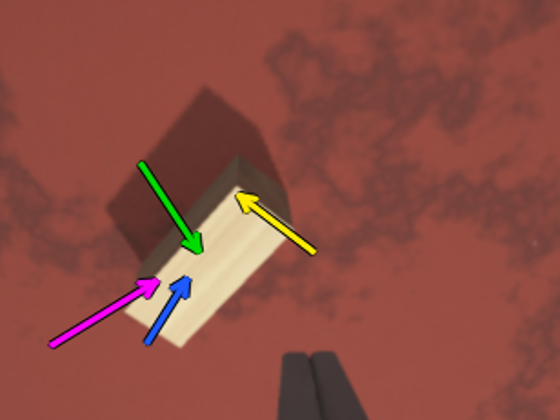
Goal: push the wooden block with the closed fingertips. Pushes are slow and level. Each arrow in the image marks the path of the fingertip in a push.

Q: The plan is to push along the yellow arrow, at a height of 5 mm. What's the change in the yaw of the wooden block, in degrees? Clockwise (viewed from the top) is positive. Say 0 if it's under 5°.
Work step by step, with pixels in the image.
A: The push goes from [313, 251] to [239, 195].
In the image, it goes mostly left.
The center of mass is at [209, 248]. Projected to the push's height, it's at [211, 235].
The push's line passes above the center of mass.
Pushing left, above the center of mass, turns it counterclockwise.
Answer: -38
